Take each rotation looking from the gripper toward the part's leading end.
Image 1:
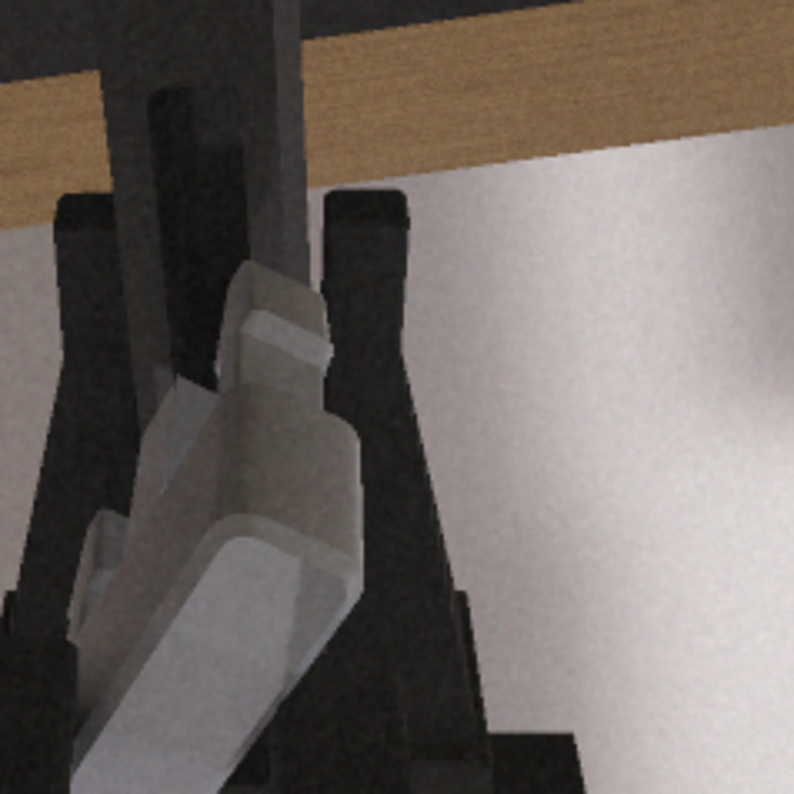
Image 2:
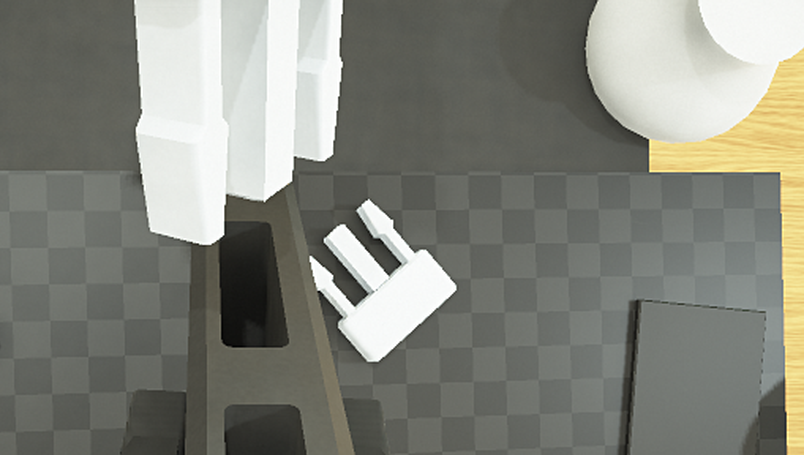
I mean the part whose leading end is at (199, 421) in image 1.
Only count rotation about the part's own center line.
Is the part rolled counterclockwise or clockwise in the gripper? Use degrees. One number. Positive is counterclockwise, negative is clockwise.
-23
